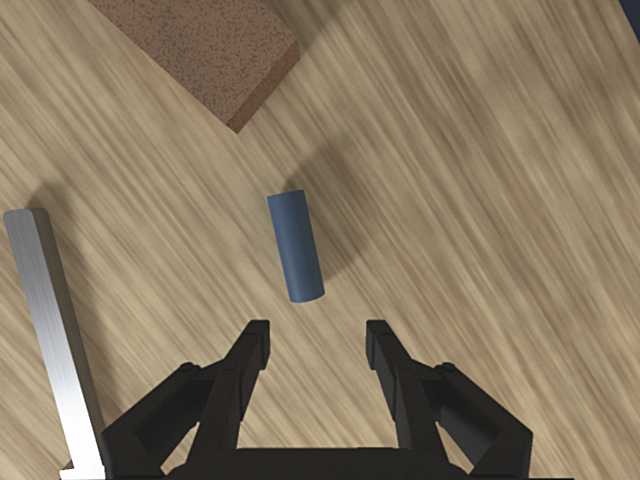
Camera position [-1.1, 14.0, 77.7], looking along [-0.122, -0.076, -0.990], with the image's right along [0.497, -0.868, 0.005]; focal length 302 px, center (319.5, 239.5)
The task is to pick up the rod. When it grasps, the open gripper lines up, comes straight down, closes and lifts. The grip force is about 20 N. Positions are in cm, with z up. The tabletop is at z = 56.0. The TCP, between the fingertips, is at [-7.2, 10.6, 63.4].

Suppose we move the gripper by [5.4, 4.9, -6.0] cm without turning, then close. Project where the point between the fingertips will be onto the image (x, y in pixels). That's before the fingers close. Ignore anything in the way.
[294, 194]

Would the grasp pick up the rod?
Yes.
